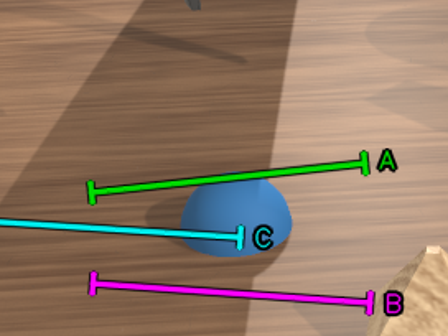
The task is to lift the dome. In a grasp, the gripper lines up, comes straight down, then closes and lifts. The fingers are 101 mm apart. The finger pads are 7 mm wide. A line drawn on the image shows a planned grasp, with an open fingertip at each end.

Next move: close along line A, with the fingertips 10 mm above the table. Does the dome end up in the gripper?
No
